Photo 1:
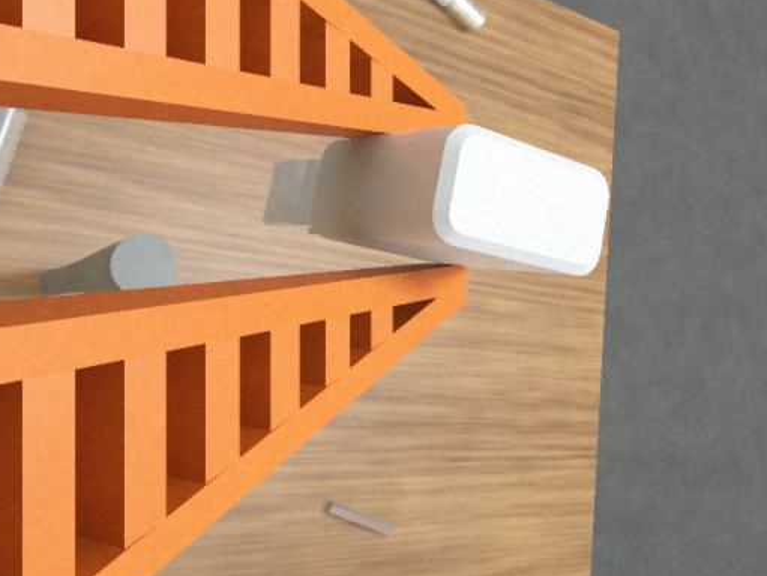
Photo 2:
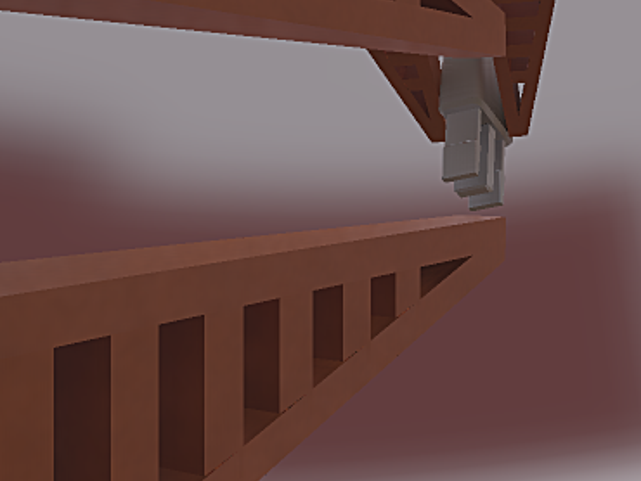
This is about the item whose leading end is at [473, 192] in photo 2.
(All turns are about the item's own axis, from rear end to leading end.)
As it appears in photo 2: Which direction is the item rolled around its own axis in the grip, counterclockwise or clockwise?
counterclockwise
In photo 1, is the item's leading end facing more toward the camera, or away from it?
away
